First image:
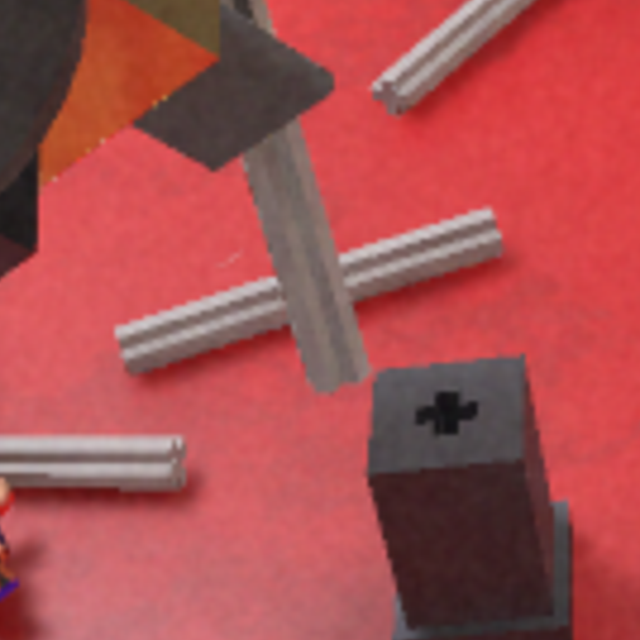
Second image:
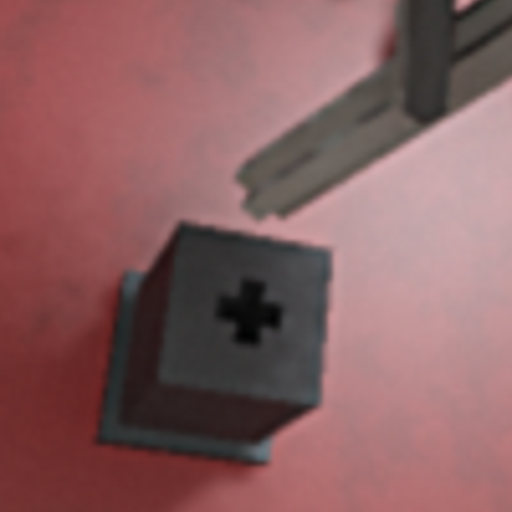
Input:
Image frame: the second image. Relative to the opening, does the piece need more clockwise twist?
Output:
No.
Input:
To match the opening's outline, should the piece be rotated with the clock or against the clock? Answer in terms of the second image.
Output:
against
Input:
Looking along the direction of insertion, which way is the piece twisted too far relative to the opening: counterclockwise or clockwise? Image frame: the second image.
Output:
clockwise
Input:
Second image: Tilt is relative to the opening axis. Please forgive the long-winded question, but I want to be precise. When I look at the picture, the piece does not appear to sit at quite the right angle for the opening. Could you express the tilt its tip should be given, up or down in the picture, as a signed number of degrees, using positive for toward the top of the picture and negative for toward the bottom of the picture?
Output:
+4.6°
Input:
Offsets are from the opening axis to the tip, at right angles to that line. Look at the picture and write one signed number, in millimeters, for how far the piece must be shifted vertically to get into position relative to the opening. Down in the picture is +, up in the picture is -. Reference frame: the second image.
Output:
+12.0 mm
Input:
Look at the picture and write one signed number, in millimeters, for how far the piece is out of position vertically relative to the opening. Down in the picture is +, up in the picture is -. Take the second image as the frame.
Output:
-12.0 mm
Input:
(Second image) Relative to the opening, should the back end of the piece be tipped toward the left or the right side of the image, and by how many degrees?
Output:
Toward the left side, 17.6 degrees
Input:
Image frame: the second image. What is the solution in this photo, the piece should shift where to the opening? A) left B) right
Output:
B
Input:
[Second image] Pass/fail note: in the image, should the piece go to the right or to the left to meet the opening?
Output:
To the right
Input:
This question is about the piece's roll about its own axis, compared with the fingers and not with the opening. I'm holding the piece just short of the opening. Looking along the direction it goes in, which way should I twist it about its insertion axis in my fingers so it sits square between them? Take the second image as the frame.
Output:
Counterclockwise
